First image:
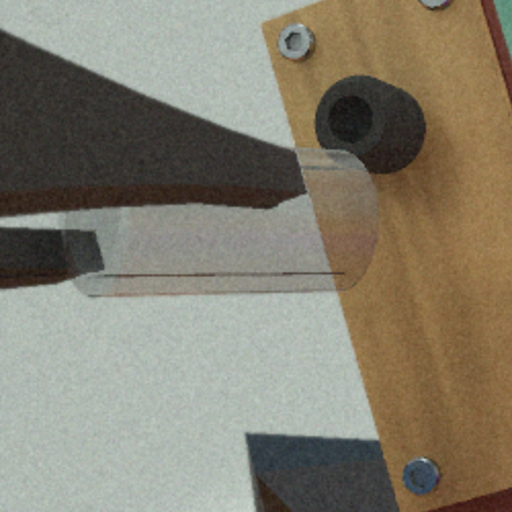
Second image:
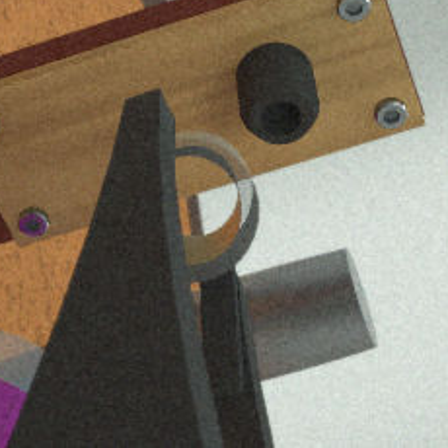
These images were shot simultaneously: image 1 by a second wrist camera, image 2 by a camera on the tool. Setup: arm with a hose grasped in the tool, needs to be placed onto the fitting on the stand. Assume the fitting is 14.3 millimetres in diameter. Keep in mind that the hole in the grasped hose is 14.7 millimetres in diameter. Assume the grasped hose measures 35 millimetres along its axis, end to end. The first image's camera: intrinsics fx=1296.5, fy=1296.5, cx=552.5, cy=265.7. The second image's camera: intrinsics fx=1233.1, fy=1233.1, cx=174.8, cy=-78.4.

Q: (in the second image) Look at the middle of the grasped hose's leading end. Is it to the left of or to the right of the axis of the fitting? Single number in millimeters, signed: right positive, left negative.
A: -15.9
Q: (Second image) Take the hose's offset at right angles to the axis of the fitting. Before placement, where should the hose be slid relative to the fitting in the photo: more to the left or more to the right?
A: It should be slid more to the right.
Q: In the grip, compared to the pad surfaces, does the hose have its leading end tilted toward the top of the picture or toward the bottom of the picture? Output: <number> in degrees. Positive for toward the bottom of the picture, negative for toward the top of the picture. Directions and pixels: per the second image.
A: +27
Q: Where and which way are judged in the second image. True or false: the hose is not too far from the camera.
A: False
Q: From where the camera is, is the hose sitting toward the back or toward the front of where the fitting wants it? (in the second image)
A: back
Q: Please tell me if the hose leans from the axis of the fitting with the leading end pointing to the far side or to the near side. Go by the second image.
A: Far side
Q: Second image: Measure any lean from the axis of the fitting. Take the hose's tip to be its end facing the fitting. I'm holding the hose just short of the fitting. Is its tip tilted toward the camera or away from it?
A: Away from the camera.
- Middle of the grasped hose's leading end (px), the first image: (338, 221)
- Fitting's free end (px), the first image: (350, 119)
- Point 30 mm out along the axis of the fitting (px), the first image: (261, 90)
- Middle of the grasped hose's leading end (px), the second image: (193, 190)
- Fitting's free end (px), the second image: (281, 118)
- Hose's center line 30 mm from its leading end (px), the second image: (189, 207)
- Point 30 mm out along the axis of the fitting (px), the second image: (298, 230)
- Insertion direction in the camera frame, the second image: [-0.01, -0.43, 0.90]
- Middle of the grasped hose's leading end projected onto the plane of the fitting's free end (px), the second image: (191, 141)
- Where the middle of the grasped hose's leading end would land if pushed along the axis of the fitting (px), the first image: (374, 225)
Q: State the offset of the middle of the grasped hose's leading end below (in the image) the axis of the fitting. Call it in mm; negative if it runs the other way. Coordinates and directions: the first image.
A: +14.5
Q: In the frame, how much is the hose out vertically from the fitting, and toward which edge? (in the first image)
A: 14.5 mm, toward the bottom edge
